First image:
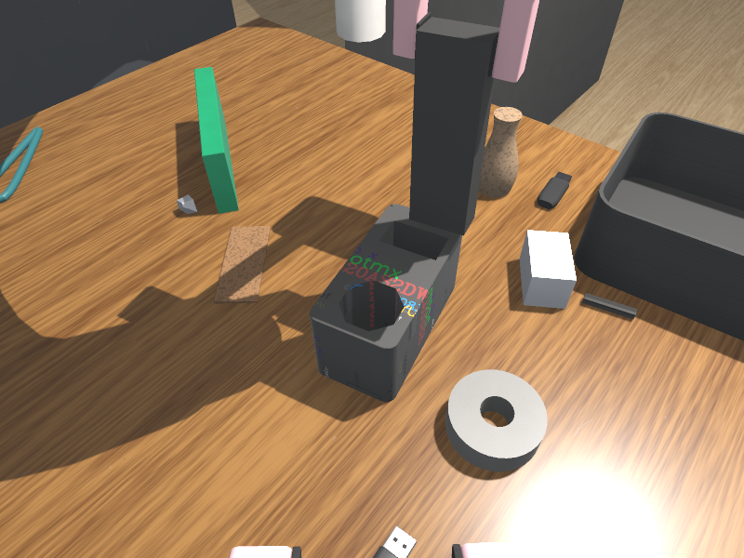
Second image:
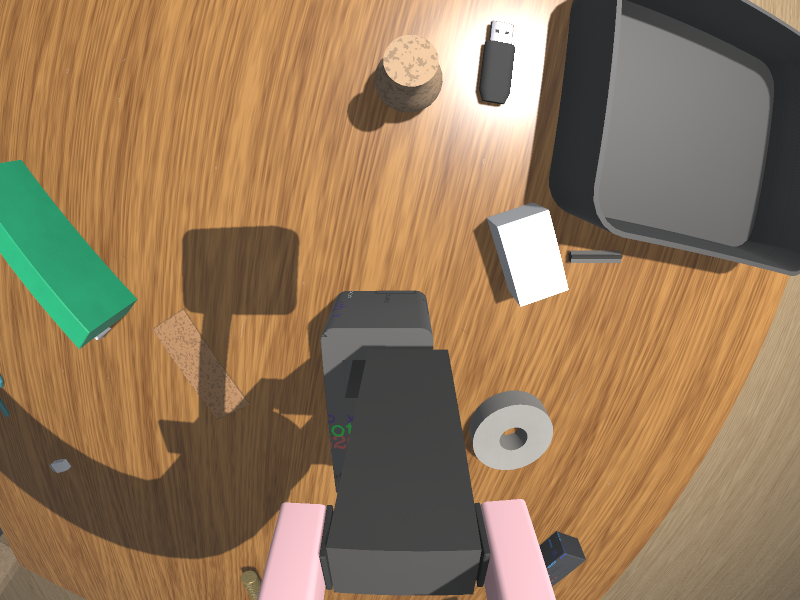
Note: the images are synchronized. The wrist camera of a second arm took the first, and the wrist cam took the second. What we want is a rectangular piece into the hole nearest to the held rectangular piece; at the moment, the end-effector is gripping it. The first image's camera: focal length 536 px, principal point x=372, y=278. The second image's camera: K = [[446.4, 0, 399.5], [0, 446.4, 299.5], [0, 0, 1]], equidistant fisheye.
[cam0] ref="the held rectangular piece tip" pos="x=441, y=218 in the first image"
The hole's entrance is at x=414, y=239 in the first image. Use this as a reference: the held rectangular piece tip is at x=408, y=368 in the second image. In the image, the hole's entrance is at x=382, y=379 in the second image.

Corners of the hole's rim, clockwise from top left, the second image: x=342, y=359, x=421, y=360, x=421, y=398, x=344, y=397
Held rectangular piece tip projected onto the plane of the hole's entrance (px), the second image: x=407, y=356
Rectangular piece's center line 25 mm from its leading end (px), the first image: x=444, y=184
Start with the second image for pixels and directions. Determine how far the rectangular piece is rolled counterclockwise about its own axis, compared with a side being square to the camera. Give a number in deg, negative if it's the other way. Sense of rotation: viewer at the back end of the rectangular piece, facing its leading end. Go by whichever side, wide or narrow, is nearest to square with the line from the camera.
1
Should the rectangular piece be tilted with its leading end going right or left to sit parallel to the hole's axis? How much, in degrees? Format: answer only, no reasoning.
1 degree left
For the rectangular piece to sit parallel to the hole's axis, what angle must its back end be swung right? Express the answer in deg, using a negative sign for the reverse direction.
1
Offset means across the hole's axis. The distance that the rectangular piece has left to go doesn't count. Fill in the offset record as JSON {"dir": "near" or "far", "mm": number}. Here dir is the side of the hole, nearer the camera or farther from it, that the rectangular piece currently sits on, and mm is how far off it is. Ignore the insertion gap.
{"dir": "near", "mm": 13}
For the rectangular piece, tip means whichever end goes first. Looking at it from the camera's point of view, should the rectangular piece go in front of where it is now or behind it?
behind
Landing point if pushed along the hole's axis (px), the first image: x=440, y=233
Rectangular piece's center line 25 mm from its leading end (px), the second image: x=407, y=396
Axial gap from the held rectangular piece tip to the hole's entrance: 12 mm
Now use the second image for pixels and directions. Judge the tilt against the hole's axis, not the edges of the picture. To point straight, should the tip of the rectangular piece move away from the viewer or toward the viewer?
toward
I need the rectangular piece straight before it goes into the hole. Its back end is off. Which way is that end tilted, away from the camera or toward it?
Toward the camera.
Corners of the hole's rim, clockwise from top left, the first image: x=393, y=220, x=449, y=238, x=435, y=260, x=379, y=241
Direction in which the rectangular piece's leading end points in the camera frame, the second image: [0.03, -0.31, 0.95]
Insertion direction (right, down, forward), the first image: [0.01, 0.68, 0.74]
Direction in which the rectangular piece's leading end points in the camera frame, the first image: [0.02, 0.70, 0.71]
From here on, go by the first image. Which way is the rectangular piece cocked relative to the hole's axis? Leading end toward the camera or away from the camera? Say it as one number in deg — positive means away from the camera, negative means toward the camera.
-2
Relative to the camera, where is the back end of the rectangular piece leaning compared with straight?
Away from the camera
